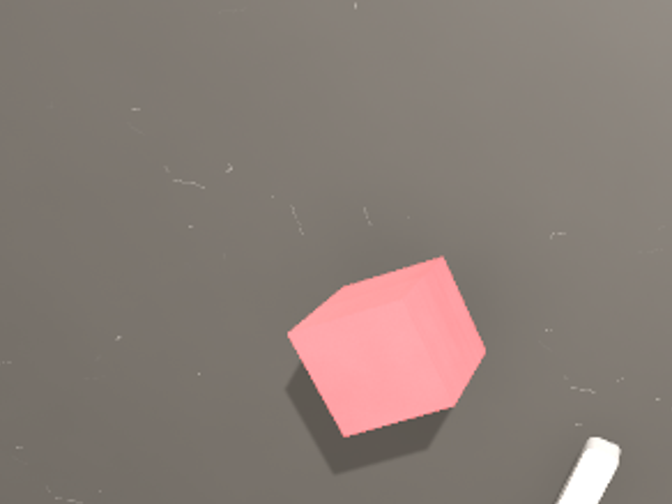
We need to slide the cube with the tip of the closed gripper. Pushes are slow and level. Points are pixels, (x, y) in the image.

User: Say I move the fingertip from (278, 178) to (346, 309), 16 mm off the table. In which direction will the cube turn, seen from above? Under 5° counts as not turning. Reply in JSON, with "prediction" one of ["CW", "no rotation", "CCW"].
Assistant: {"prediction": "CCW"}
